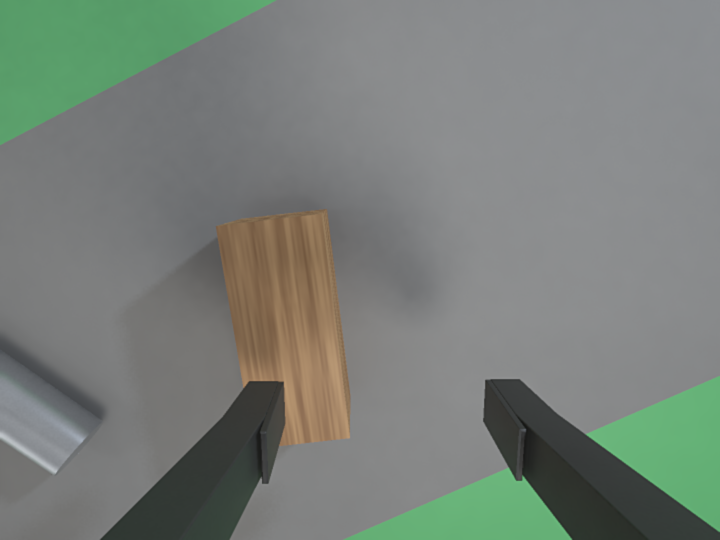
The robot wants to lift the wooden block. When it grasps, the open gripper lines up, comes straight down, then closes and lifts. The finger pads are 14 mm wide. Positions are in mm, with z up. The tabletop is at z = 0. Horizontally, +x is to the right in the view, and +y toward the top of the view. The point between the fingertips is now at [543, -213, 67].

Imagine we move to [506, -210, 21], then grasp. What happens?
It's held firmly, and lifts cleanly.
